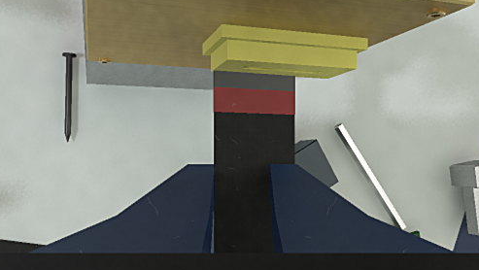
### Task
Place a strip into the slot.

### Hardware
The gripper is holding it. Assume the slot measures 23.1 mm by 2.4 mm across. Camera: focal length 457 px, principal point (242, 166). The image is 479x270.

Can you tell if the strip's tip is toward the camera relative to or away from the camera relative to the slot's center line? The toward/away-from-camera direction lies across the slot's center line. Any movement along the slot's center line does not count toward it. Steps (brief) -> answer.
Tip at (255, 73), slot at (282, 70)
Gap along the axis ≈ 3.5 mm
Pushed straight in, it lands at (255, 59)
Its miss has a component of 10.9 px toward the camera
Scale that way ≈ 0.78 px/mm
Offset = 10.9 / 0.78 = 14.0 mm
So: toward
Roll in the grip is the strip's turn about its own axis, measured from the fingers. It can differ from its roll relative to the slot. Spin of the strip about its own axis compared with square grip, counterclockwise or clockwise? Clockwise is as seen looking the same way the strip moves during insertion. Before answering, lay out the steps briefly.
Across its tip, its midline runs from (214, 70) to (294, 76)
Square in the fingers, that would run from (212, 73) to (299, 73)
So it's rolled about 20° clockwise
So: clockwise
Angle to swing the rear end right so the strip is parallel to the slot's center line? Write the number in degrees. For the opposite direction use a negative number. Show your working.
Tip at (255, 73)
30 mm back along its center line: (255, 192)
If it were straight, that would be at (255, 192)
The difference has a component of 0.0 px left
At about 3.97 px/mm, that's 0.0 / 3.97 = 0.0 mm
Its rear end leans asin(0.0 / 30) = 0° that way
So: 0
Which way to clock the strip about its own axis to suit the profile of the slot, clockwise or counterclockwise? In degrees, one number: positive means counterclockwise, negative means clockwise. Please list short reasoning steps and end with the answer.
Across its tip, its midline runs from (214, 70) to (294, 76)
Matched to the slot, that would run from (213, 70) to (295, 76)
So it's rolled about 2° clockwise
So: 2
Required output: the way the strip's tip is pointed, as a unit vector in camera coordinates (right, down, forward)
[0.00, -1.00, -0.01]
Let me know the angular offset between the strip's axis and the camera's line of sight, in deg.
79 deg
